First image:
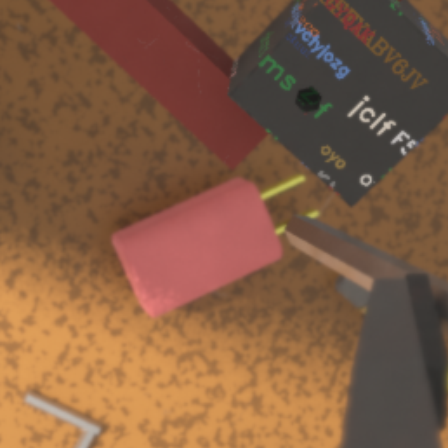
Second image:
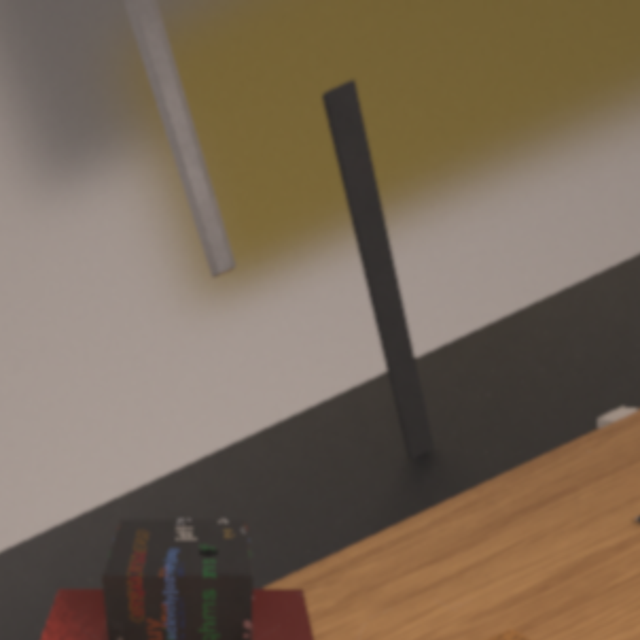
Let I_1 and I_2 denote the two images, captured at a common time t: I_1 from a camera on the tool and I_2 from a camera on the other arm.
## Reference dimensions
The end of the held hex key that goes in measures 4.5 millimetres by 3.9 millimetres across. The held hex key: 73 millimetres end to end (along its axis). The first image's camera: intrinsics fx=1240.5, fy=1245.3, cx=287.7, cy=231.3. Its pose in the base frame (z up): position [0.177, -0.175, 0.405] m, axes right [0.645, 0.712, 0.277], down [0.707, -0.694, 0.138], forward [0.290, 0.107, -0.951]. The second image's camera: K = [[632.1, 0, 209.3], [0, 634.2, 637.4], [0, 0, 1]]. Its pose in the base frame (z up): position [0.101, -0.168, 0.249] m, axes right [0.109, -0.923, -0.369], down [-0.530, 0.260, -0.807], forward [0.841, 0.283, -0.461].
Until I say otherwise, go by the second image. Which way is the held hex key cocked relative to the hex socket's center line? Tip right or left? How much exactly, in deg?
right, 20°
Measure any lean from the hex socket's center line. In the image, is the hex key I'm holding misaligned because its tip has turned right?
Yes
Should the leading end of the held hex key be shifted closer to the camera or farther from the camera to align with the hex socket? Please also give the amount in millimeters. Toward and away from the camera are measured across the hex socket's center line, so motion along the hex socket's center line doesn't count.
0 mm
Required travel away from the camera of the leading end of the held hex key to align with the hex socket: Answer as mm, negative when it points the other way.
0
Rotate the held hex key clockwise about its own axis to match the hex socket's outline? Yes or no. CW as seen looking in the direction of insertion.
no
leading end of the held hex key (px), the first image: [299, 229]
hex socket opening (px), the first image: [308, 100]
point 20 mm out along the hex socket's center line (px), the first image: [309, 137]
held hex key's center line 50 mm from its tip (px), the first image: [427, 297]
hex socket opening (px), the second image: [208, 552]
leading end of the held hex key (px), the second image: [224, 272]
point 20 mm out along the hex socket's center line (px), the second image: [208, 459]
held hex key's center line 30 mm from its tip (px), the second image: [156, 53]
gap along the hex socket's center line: 52 mm
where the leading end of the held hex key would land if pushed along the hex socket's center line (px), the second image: [221, 551]
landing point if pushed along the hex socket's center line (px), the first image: [299, 113]
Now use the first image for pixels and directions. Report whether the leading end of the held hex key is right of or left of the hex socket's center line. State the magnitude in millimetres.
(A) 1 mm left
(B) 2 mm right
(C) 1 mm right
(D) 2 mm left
D
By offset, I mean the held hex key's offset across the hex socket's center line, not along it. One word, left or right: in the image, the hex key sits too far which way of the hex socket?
left
